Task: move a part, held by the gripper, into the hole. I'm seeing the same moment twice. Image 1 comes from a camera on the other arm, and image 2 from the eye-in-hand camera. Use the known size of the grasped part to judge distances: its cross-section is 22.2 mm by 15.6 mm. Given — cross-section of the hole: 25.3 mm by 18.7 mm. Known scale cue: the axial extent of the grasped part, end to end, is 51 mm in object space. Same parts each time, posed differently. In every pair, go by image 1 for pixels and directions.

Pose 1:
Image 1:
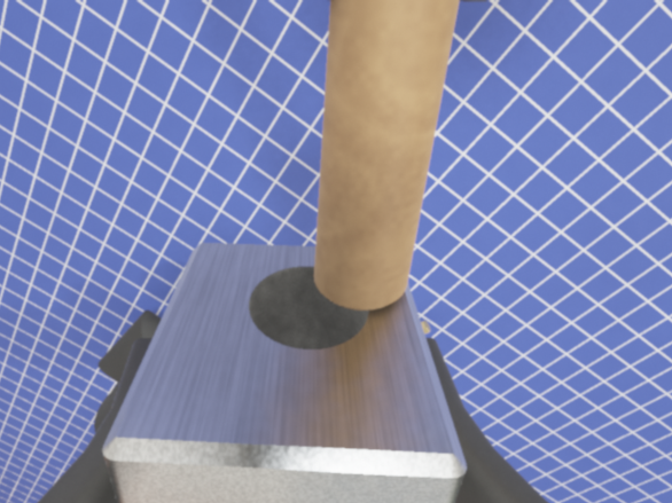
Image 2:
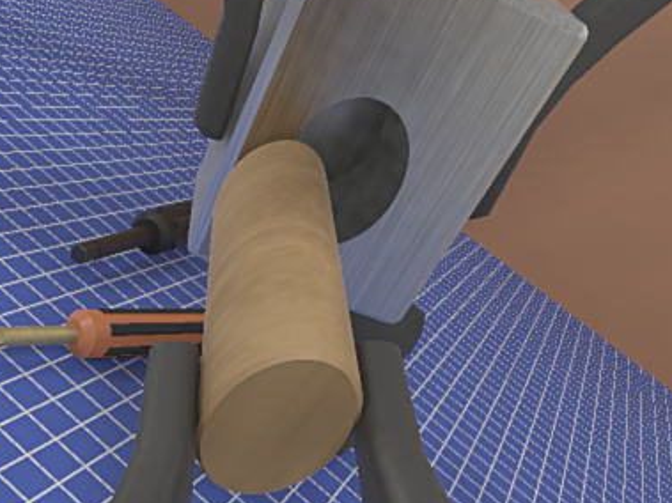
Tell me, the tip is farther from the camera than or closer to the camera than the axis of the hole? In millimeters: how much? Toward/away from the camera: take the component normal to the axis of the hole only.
8.7 mm farther

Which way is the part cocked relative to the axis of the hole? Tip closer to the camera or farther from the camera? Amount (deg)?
0 degrees

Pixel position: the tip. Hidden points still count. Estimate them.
(360, 278)

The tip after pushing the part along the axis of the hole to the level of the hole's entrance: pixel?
(359, 280)

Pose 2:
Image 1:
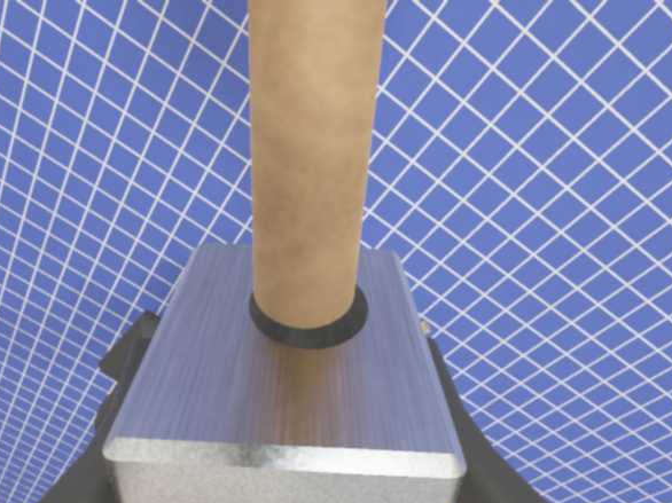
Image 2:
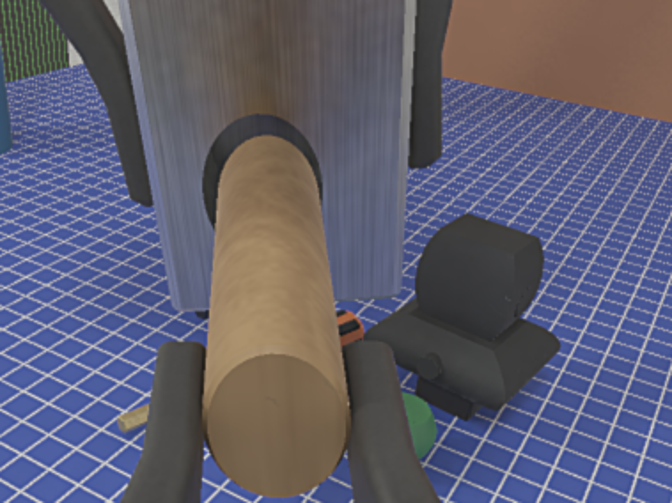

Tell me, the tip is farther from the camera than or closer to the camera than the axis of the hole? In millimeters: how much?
1.0 mm farther

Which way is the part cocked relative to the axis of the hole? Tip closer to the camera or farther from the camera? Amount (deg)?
0 degrees

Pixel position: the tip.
(303, 291)

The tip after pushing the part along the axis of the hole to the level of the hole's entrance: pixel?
(303, 298)

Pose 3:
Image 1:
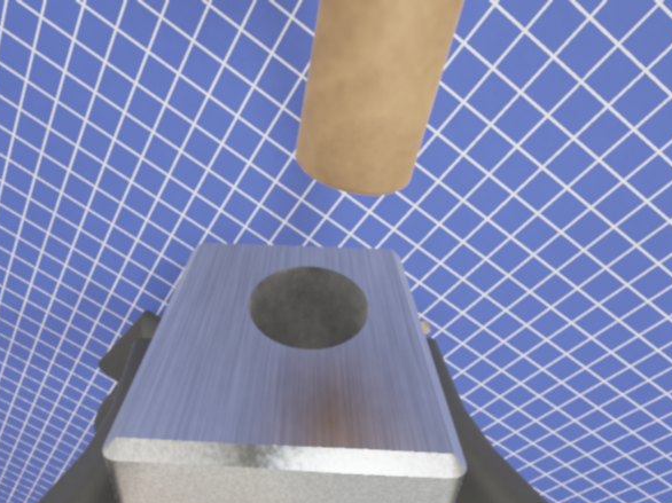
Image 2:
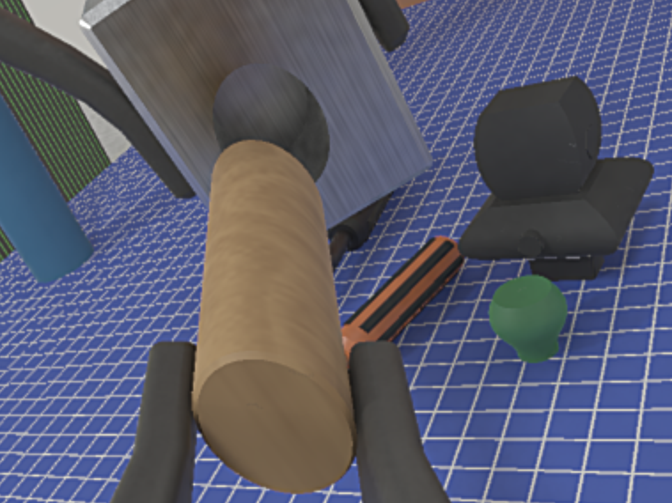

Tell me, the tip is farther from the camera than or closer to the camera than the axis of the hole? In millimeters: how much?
1.6 mm farther

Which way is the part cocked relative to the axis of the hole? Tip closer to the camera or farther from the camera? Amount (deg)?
0 degrees

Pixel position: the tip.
(351, 167)

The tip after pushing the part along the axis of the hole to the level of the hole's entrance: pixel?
(339, 299)

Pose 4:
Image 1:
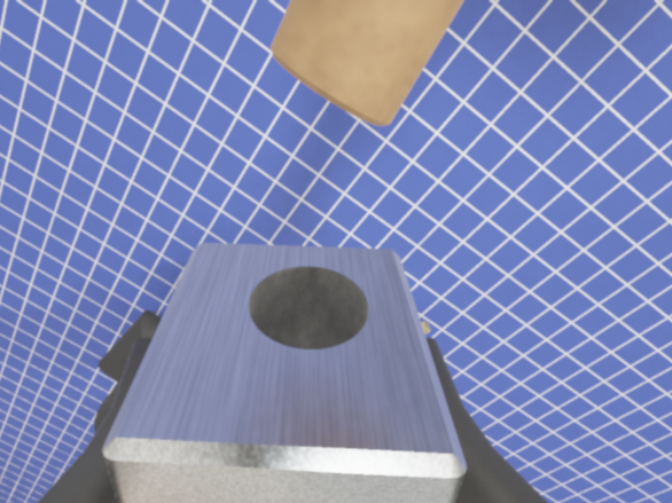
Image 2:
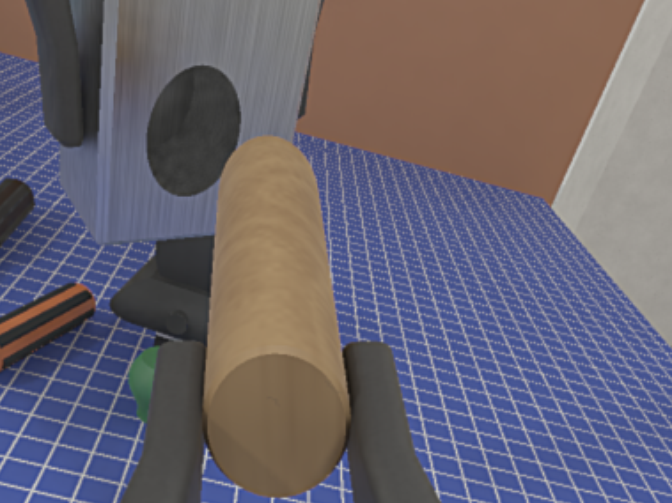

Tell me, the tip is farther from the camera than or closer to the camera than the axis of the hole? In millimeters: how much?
2.3 mm closer

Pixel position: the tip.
(327, 88)

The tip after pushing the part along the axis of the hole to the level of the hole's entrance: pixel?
(314, 310)
